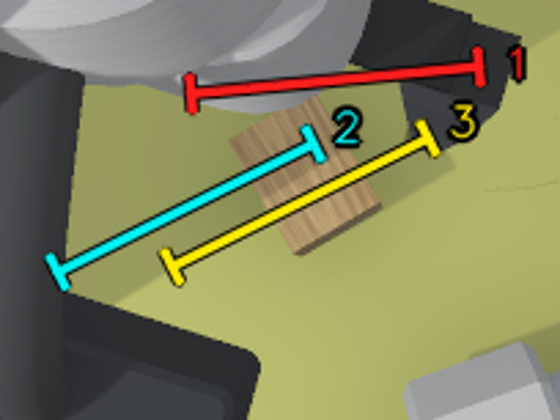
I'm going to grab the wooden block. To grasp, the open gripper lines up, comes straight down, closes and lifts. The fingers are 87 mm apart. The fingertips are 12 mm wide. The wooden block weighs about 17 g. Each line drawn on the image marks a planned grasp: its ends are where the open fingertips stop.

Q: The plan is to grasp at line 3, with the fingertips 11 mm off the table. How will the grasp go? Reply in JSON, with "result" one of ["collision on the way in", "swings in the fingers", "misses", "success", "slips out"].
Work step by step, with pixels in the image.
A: Open fingertips: (172, 266) and (428, 138)
Way in: clear.
The fingers overlap it by 14 mm from their tips.
Width at the pads: 29 mm
Once gripped, the pads press on it head-on.
Weight: about 17 g
Center of mass: (307, 175), 6 mm horizontally from the middle of where it's gripped
The pads can hold that.
Answer: {"result": "success"}
